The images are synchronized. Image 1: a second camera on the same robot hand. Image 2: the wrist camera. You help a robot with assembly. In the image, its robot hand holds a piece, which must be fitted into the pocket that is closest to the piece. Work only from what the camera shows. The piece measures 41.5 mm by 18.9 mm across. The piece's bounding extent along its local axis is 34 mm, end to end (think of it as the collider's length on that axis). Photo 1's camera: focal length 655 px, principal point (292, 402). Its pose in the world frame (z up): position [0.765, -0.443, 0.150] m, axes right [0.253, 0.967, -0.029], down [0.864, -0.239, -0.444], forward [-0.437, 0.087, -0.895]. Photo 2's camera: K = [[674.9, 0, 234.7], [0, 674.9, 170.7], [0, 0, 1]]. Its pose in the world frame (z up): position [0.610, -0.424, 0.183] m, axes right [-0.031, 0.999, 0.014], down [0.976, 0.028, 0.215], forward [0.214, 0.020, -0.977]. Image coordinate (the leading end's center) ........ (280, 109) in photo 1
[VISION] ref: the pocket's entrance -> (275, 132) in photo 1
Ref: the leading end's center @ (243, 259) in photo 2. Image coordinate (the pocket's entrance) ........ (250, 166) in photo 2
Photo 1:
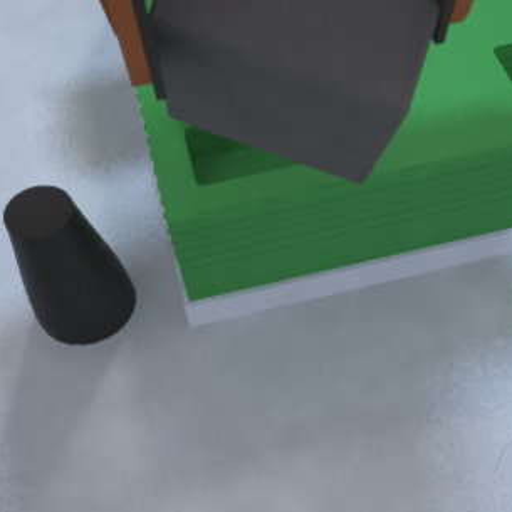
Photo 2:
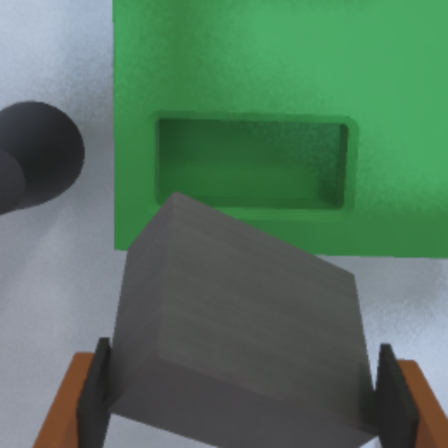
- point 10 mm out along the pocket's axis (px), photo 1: (273, 95)
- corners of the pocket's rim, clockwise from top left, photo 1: (180, 122), (348, 87), (373, 142), (195, 180)
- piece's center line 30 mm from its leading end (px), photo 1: (294, 26)
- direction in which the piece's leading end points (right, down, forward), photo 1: [-0.09, -0.02, 1.00]
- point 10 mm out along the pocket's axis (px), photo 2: (252, 177)
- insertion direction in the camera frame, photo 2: [-0.01, -0.21, 0.98]
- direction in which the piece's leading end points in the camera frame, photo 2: [0.00, -0.65, 0.76]
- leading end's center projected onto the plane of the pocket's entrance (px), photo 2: (241, 231)
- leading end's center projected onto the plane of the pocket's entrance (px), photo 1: (283, 177)
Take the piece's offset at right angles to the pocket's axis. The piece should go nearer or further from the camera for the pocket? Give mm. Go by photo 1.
Further, 14.7 mm.
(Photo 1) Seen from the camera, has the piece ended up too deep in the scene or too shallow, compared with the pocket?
Too shallow
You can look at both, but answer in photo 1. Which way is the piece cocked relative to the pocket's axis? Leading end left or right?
left
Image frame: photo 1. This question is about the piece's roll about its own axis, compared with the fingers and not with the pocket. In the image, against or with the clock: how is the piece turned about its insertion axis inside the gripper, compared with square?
with the clock
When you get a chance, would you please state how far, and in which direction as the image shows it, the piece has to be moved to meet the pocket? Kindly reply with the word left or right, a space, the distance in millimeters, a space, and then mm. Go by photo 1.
left 1.3 mm
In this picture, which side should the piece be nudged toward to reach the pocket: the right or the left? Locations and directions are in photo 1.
It should be nudged toward the left.
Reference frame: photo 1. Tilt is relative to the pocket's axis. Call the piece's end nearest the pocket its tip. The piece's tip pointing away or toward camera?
away
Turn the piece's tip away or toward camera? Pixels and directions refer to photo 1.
toward
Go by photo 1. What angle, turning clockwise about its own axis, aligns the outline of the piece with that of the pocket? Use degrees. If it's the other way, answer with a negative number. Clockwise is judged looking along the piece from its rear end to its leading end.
-31.2
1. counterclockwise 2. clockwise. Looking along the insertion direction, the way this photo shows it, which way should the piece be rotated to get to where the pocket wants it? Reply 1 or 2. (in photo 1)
1
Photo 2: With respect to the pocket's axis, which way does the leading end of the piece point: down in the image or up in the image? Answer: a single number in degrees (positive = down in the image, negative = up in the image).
-28.1
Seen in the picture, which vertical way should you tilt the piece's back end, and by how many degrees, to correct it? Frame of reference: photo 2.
Up, 28.1°
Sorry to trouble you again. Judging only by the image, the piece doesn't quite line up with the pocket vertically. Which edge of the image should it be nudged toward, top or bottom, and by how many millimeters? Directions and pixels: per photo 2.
Top, 14.6 mm
